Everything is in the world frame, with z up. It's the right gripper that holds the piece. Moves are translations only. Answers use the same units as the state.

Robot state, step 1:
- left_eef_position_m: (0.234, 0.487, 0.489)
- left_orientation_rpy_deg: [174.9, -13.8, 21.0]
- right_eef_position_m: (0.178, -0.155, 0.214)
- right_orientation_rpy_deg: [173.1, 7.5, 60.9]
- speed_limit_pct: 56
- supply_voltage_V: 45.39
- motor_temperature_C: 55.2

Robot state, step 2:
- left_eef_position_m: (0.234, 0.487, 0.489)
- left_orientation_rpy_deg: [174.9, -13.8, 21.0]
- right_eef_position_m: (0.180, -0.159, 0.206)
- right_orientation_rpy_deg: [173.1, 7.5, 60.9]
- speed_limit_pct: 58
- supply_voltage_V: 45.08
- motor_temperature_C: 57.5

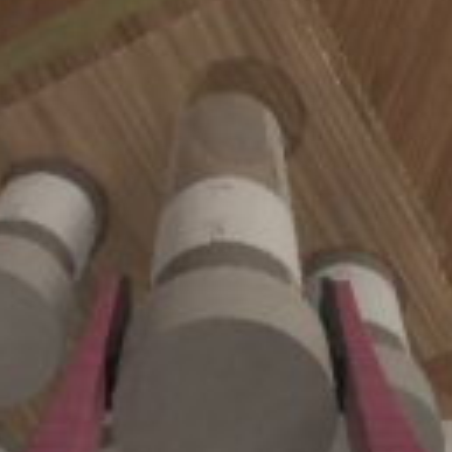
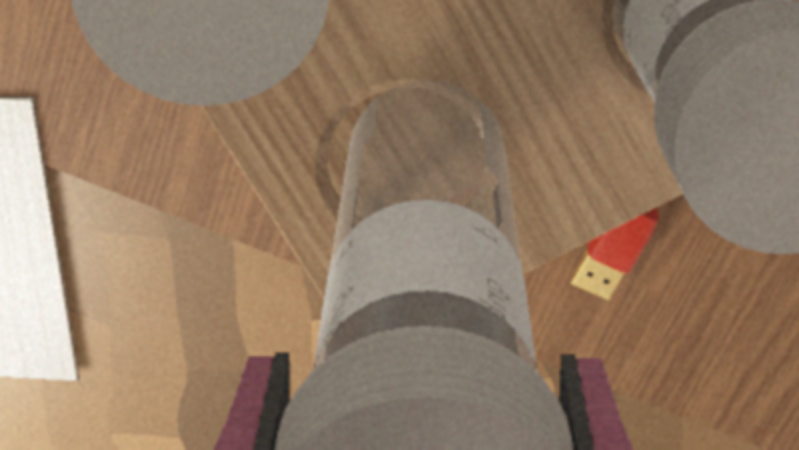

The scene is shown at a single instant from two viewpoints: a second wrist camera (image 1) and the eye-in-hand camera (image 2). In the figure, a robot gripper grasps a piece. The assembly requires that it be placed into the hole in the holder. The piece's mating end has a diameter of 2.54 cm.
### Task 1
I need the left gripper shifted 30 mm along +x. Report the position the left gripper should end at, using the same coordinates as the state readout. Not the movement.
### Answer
(0.264, 0.487, 0.489)
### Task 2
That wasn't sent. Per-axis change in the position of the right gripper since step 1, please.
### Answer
(0.002, -0.004, -0.008)
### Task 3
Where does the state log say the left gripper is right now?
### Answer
(0.234, 0.487, 0.489)
